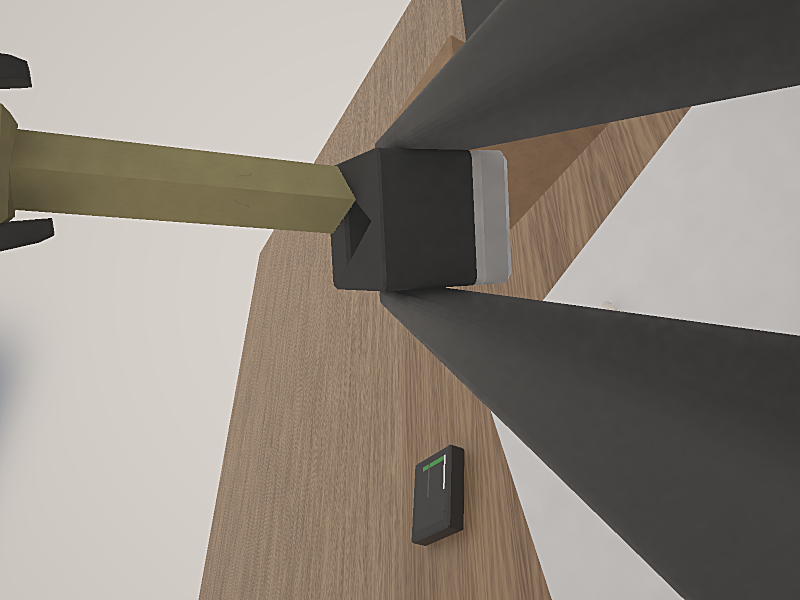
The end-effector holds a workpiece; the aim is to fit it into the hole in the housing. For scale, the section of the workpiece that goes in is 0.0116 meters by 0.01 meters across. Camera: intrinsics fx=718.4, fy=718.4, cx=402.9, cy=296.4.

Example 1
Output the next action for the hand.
Swing the workpiece's tail end 6 deg toward the bottom of the picture, pivoting on its leading end. Roll it 5 deg anticlockwise, as seen from its tail end. Shift the workpiece 4.1 mm toward the bottom of the picture and 2.3 mm nearer to the camera. Then slide it straight in.
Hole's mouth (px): (353, 224)
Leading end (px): (343, 200)
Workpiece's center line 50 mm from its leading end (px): (6, 167)
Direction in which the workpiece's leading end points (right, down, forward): [0.91, 0.03, 0.42]
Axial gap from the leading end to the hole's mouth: 0.7 mm
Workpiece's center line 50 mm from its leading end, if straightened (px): (7, 203)
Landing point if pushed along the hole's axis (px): (347, 200)
